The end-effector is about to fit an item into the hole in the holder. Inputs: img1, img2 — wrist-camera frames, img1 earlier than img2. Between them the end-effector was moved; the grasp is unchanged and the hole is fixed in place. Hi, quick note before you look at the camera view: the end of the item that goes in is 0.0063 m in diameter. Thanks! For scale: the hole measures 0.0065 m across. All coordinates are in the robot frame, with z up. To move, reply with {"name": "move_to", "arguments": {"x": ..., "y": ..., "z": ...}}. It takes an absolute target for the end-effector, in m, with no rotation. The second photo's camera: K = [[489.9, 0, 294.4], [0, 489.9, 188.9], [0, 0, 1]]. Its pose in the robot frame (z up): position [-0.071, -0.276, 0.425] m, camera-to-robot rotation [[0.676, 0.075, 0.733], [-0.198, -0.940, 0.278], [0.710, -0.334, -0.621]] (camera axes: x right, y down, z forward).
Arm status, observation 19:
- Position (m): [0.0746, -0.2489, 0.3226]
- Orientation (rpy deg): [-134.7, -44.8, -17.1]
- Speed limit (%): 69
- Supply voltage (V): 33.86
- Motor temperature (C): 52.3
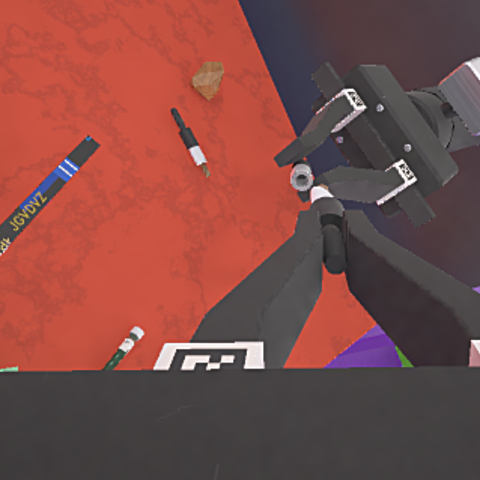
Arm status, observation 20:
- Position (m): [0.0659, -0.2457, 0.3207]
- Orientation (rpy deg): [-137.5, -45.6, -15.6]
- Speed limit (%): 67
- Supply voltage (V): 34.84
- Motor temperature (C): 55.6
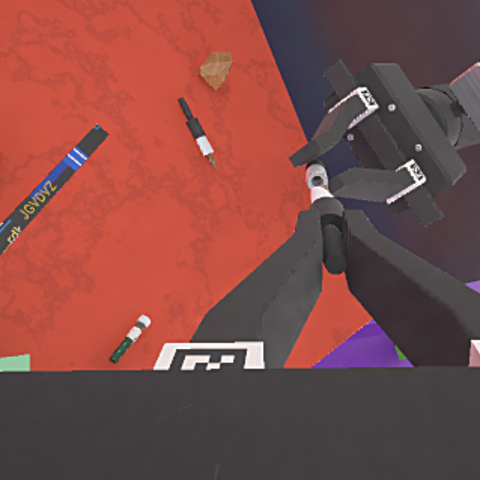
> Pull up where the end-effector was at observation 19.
[0.0746, -0.2489, 0.3226]

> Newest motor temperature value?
55.6 C
